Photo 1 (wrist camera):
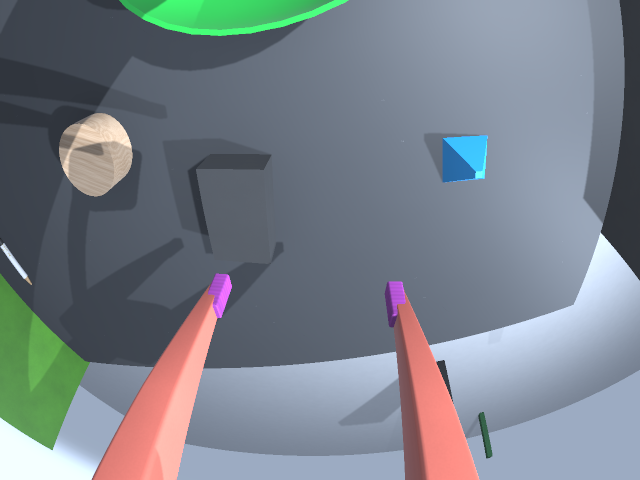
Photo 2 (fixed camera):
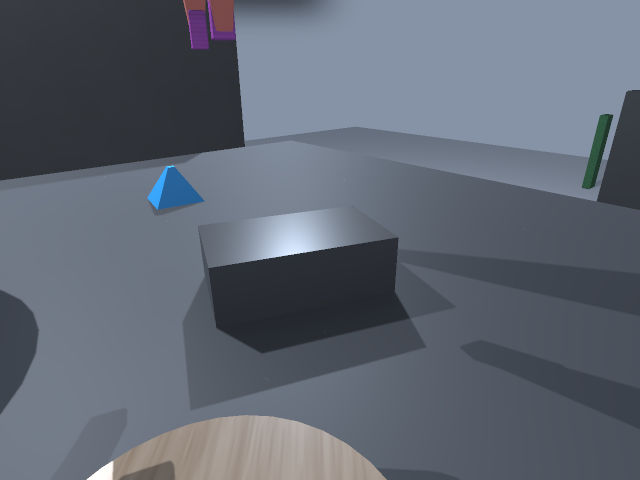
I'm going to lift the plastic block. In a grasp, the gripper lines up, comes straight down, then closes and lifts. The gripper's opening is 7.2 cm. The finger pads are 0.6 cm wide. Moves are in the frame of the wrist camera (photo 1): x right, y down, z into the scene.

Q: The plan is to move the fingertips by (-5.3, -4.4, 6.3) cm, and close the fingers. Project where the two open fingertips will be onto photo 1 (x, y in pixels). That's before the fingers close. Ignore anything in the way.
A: (187, 205) and (285, 206)

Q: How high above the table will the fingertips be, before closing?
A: 3.3 cm

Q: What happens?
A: The fingers miss it, and close on air.
